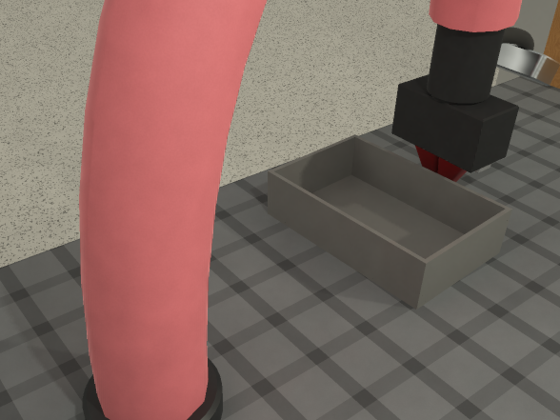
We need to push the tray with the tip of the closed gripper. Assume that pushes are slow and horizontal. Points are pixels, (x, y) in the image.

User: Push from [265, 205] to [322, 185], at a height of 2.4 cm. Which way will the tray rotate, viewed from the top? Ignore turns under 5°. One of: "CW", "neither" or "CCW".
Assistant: CW

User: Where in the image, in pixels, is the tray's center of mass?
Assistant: [381, 218]

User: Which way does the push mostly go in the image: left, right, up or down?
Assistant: right
